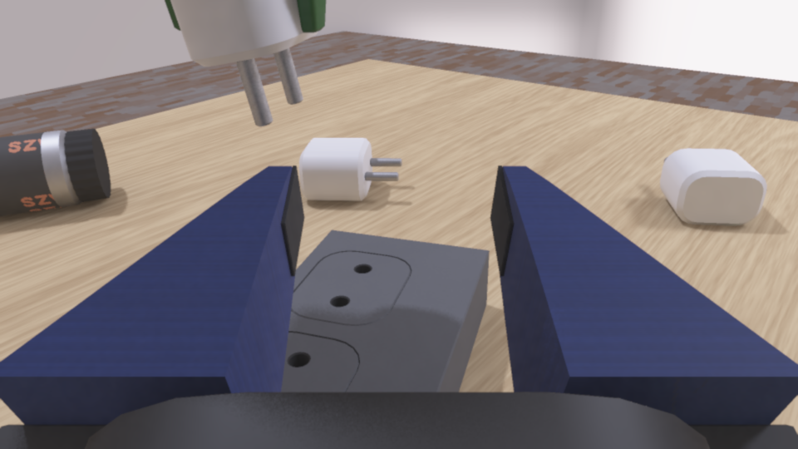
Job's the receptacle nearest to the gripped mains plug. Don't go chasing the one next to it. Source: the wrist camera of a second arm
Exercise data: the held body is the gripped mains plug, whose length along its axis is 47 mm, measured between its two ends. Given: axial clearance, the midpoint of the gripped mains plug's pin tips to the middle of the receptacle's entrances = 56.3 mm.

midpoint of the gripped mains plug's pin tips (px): [281, 113]
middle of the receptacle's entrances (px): [352, 284]
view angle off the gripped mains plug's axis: 79°
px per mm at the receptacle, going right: 3.2
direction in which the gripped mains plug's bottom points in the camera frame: [0.20, 0.89, 0.41]
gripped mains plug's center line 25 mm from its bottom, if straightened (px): [268, 9]
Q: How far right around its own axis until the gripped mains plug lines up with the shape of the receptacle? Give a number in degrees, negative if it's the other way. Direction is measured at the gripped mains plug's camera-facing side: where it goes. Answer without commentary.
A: -3
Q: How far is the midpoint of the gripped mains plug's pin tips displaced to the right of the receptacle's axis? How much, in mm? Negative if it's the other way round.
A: -15
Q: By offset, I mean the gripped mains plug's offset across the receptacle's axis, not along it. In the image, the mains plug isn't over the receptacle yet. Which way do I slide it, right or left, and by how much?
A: Right, 15 mm
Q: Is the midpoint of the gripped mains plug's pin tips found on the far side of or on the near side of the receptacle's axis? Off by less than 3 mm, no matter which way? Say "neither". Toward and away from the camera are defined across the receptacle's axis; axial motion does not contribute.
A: near side
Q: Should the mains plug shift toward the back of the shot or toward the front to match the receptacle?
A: Toward the back
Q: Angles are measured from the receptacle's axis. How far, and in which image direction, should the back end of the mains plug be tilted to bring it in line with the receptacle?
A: 10° to the right
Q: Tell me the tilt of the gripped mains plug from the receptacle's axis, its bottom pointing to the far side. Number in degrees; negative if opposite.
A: -4
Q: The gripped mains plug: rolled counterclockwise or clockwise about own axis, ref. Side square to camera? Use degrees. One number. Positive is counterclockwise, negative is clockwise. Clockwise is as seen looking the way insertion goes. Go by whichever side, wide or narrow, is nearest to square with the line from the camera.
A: -29
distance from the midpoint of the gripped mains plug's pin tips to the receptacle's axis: 15 mm
